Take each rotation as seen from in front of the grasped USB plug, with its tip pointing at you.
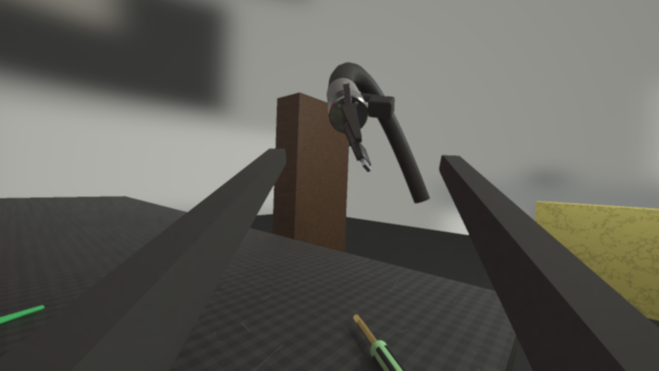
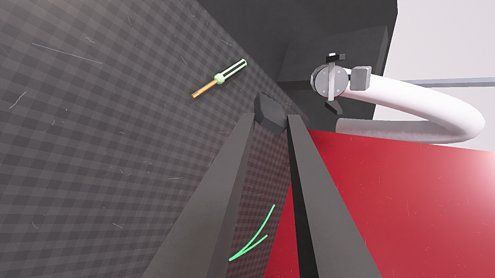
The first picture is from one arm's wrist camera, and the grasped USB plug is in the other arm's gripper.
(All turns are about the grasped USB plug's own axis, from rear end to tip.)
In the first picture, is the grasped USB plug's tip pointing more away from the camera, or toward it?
Toward
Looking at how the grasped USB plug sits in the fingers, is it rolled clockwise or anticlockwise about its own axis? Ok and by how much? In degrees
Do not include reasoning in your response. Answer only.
31 degrees anticlockwise
